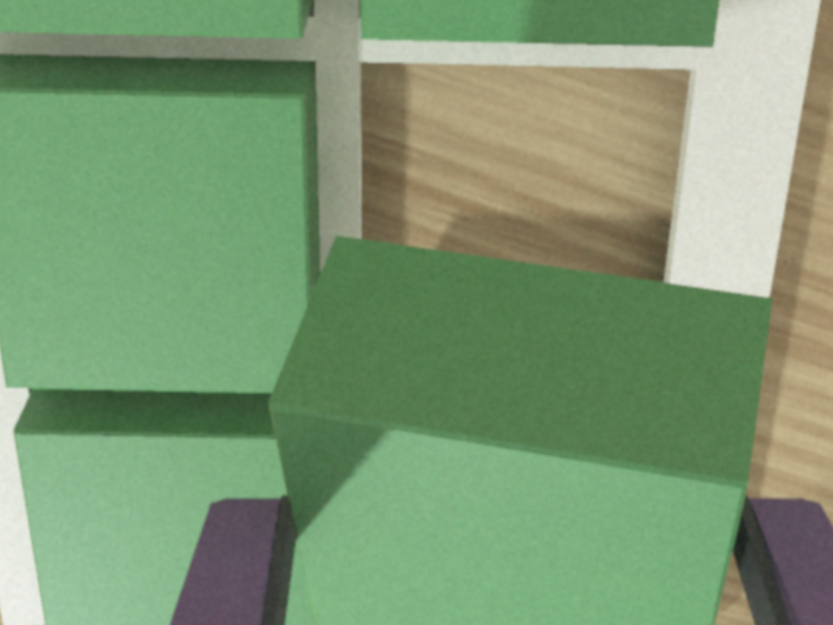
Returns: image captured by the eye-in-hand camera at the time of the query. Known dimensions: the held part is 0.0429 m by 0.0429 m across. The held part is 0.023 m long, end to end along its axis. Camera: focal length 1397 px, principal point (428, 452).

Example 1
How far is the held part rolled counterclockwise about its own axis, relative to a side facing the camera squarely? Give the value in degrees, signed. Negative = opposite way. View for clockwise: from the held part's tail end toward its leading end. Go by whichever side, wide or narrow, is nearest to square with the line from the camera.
+7.7

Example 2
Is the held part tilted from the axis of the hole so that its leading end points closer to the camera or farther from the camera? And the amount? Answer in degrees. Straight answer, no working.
17.5° closer

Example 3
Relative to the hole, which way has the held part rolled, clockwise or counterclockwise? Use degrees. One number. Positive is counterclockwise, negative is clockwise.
+1.3

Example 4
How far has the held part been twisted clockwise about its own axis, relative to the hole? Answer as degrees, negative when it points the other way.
-1.3
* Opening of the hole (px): (518, 222)
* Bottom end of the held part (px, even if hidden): (543, 404)
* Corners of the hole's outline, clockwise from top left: (359, 61), (696, 69), (659, 364), (360, 358)
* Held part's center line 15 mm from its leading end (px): (516, 514)
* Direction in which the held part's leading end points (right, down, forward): [0.24, -0.77, 0.59]
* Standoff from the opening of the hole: 49.9 mm
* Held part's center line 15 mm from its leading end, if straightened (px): (554, 481)
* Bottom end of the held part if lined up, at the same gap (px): (543, 407)
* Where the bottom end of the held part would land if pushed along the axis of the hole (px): (518, 219)
